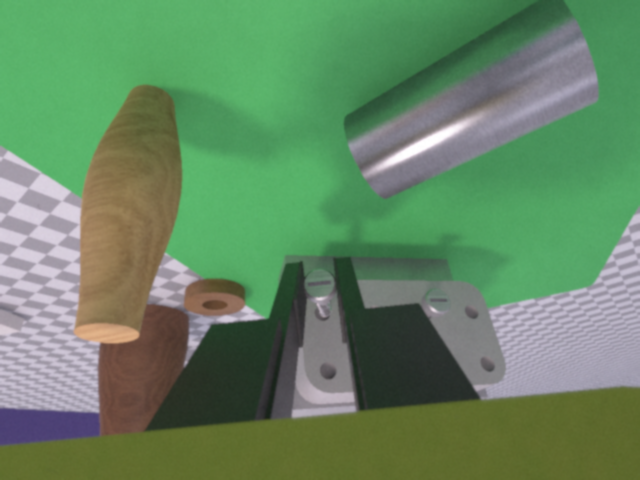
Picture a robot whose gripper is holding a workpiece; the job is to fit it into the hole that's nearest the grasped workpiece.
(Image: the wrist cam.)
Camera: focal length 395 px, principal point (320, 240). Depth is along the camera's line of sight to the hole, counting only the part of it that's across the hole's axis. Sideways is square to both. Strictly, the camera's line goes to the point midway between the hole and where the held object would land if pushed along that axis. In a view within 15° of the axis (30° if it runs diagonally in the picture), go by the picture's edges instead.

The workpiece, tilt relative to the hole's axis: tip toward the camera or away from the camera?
Away

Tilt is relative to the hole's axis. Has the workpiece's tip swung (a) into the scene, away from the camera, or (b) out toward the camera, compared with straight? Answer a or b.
a

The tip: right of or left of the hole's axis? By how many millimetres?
0.3 mm right

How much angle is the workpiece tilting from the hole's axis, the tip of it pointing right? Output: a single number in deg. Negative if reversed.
11

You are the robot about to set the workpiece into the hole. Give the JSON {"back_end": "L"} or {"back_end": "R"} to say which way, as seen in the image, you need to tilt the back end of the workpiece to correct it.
{"back_end": "R"}

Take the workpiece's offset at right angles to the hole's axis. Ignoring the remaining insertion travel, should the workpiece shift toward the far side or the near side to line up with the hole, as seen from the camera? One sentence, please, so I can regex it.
It should shift toward the near side.

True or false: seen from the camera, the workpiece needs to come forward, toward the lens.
True
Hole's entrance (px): (322, 313)
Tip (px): (325, 310)
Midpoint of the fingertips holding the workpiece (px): (320, 277)
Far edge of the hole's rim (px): (325, 307)
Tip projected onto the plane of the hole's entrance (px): (323, 311)
